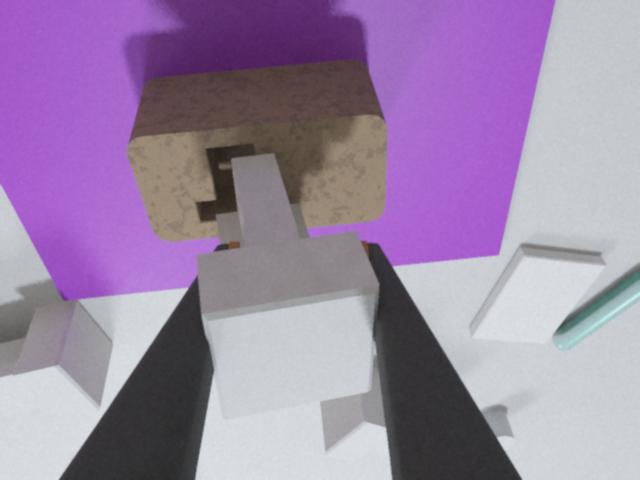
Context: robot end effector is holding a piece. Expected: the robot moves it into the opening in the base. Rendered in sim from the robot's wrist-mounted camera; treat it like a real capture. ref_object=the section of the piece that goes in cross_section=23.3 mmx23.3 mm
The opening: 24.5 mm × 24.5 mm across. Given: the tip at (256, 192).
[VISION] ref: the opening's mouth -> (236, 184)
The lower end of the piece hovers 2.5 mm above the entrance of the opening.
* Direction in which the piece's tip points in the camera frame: [-0.22, -0.63, 0.75]
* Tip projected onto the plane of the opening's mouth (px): (256, 186)

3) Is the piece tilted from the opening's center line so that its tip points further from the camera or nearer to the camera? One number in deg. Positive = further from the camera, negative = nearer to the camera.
+3

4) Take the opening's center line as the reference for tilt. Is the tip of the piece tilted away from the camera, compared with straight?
Yes

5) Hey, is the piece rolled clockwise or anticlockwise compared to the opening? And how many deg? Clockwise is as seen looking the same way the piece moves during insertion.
3 degrees clockwise

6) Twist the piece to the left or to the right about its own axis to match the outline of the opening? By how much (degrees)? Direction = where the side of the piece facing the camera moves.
3 degrees left

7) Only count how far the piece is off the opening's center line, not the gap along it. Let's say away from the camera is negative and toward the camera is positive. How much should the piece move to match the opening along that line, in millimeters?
+0.9 mm

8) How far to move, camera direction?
0.9 mm toward the camera.

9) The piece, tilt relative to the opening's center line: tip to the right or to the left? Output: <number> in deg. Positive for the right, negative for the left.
-7

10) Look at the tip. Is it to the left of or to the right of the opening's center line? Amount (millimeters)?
5.3 mm right
